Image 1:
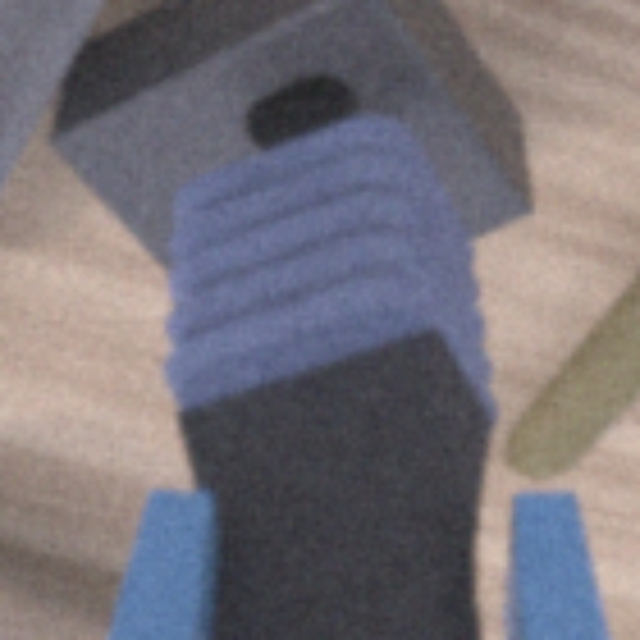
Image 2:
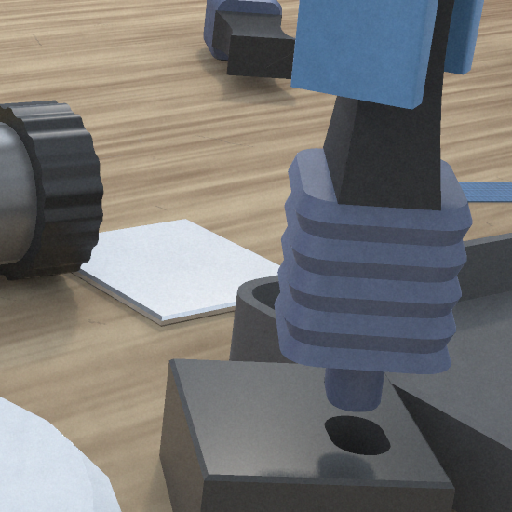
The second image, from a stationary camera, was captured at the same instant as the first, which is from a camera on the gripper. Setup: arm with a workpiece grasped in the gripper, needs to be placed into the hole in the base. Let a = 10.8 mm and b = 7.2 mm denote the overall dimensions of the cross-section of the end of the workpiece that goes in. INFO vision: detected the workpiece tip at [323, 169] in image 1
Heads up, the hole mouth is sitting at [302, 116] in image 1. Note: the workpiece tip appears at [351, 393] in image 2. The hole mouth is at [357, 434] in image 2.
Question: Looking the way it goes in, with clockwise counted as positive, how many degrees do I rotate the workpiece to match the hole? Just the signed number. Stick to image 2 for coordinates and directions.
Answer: -8

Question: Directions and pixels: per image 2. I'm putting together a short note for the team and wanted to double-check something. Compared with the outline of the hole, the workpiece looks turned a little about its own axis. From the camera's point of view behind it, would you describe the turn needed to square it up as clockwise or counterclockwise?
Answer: Counterclockwise

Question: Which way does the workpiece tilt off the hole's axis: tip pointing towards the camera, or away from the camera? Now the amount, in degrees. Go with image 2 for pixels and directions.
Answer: away, 3°

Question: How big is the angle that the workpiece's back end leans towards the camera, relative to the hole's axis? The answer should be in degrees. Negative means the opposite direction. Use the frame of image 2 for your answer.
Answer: 3

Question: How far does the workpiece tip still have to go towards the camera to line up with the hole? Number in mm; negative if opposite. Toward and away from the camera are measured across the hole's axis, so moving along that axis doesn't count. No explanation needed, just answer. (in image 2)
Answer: -1.7

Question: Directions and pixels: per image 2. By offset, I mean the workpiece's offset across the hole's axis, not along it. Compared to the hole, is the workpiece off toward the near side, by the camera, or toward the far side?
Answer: Toward the near side, 1.7 mm.

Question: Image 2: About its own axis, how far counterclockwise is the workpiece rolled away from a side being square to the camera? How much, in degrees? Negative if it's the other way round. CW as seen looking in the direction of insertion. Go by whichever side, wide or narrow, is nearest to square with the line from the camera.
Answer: 9

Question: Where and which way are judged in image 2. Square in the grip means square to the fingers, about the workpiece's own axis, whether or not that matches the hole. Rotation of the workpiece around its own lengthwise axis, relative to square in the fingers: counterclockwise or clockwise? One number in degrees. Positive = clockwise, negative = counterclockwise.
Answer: -23

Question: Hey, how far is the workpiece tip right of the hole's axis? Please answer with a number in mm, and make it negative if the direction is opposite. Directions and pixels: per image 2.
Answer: -1.5

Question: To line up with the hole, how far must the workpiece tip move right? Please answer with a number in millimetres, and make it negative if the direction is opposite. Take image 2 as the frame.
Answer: 1.5
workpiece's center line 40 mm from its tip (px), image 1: [340, 511]
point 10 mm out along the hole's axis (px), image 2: [367, 368]
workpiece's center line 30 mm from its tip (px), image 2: [378, 182]
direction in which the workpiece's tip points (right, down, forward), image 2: [-0.05, 0.93, 0.37]
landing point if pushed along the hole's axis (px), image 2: [345, 438]
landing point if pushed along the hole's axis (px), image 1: [324, 125]
